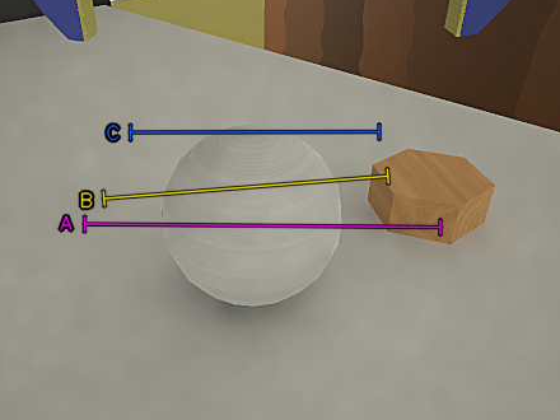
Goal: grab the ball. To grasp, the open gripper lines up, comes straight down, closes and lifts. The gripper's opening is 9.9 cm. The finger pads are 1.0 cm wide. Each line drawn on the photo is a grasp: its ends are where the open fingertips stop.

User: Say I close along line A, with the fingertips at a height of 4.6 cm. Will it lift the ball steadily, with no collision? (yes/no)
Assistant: no
